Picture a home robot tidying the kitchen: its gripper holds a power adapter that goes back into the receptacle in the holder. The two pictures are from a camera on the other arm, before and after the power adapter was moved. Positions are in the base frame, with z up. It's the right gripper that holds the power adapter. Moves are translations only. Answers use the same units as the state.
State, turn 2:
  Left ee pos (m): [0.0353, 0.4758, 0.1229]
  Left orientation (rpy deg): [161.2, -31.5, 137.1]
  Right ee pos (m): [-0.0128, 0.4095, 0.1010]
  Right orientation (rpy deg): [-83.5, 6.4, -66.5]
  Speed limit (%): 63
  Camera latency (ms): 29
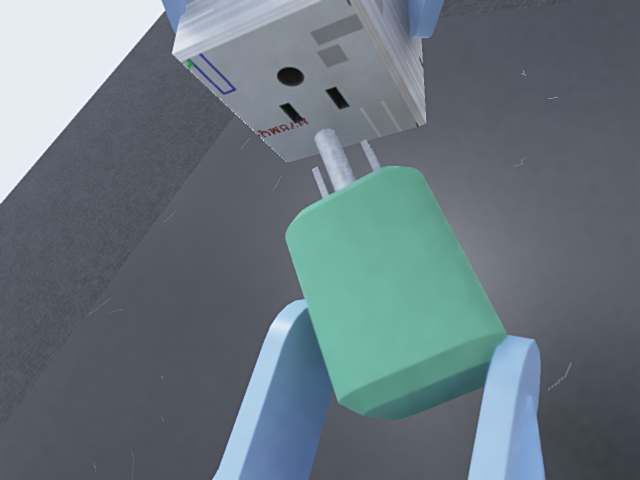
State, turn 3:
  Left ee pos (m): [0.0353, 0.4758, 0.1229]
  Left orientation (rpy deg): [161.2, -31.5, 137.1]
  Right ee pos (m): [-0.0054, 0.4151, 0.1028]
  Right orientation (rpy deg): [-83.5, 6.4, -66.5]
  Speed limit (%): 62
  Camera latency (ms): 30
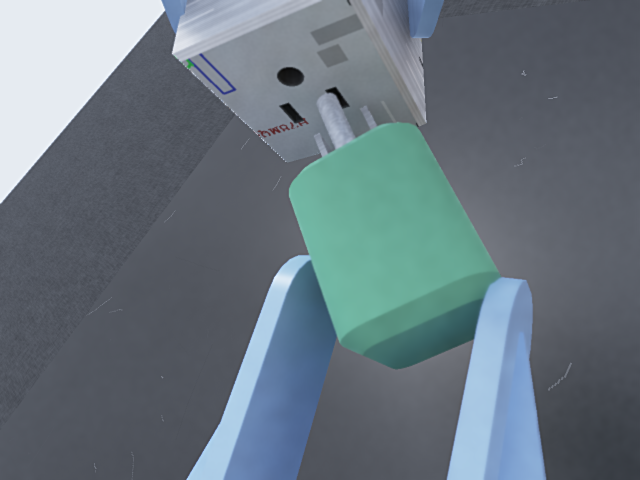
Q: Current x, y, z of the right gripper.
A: [-0.0054, 0.4151, 0.1028]
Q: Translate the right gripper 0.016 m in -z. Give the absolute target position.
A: [-0.0054, 0.4151, 0.0868]
